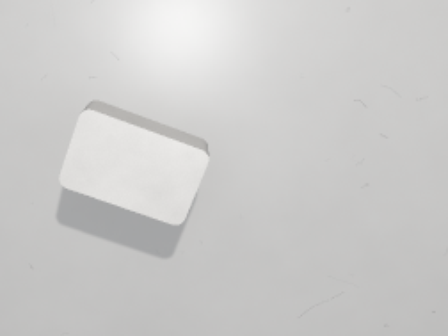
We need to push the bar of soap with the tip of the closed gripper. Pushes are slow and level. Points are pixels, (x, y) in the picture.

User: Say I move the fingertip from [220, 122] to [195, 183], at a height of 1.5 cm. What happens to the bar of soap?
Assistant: It slides, and turns clockwise by about 30° (seen from above).

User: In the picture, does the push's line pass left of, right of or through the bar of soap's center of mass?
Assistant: Right of it
